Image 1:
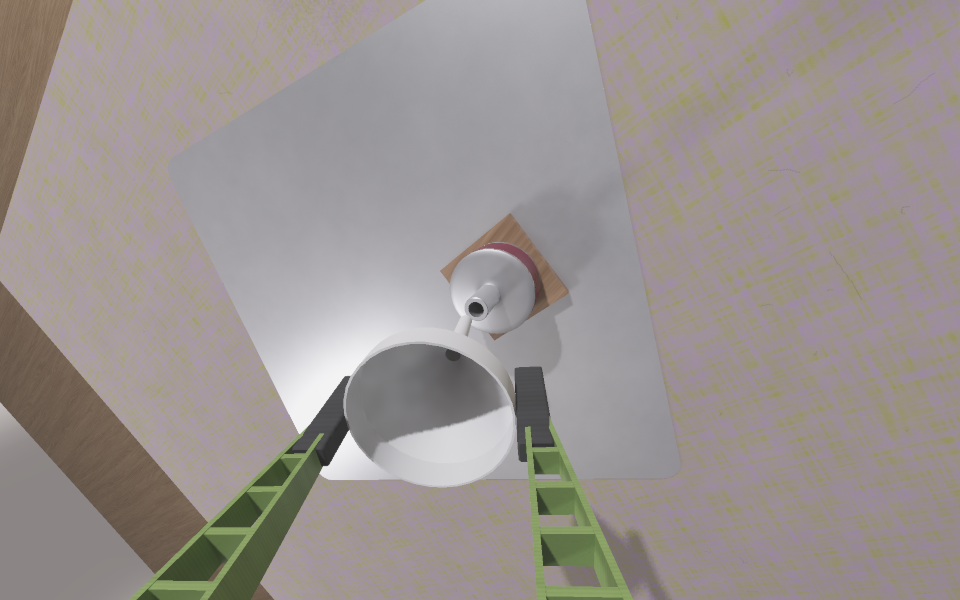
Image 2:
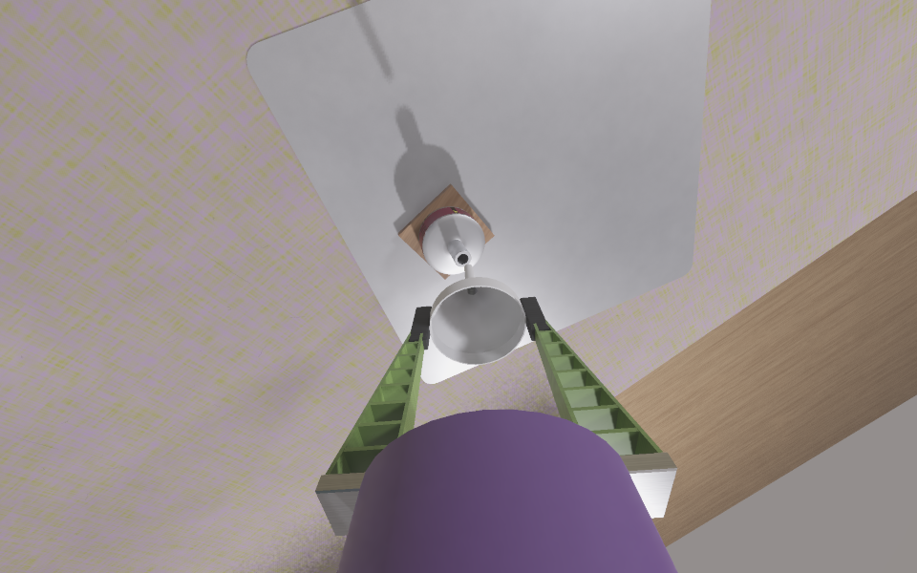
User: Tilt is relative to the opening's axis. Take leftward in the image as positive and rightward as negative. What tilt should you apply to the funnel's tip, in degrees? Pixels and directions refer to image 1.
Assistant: -11.2°

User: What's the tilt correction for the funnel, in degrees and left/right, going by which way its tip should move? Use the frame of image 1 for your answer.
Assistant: 11.2° right

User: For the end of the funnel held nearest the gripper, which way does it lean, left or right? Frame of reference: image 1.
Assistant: right
